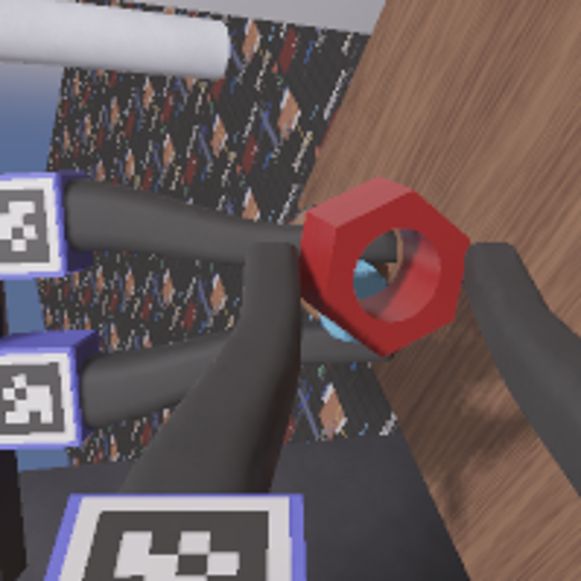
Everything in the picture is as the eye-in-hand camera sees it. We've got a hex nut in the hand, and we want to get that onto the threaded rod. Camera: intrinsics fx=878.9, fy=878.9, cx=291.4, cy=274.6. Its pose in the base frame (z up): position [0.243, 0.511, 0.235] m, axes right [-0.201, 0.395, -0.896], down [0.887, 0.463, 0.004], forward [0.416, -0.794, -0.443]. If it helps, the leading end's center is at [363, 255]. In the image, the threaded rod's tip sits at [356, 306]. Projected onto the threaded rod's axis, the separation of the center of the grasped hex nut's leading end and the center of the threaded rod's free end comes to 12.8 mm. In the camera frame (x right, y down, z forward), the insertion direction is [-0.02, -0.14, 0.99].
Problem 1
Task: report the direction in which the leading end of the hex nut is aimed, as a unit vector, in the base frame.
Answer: [0.21, -0.98, -0.08]
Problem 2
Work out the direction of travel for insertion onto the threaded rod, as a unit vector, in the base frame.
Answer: [0.30, -0.86, -0.42]
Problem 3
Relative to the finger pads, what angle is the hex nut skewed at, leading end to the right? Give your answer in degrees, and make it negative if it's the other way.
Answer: -20
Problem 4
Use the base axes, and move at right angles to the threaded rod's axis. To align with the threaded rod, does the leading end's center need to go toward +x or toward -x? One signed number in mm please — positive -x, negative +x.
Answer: -8.5
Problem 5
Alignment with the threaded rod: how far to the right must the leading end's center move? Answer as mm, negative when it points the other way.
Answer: +0.4
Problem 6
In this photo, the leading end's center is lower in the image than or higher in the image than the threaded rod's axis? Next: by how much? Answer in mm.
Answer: higher, 9.2 mm
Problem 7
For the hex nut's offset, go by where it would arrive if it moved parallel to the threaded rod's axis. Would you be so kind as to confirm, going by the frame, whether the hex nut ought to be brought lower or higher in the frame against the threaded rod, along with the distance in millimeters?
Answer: Lower, 9.2 mm
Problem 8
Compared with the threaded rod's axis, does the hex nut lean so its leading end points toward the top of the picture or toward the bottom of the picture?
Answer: up
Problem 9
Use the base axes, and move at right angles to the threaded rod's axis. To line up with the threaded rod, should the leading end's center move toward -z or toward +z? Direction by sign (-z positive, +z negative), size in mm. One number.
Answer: +0.8
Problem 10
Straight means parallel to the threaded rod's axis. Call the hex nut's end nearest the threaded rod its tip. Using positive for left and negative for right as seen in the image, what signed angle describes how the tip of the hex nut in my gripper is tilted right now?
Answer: 20°
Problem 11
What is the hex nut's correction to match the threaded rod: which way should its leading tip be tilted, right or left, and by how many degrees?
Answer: Right, 20 degrees
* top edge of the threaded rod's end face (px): [356, 268]
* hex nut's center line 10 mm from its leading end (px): [396, 275]
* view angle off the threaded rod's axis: 11°
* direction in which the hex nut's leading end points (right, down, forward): [-0.36, -0.27, 0.89]
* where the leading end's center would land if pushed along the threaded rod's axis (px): [354, 246]
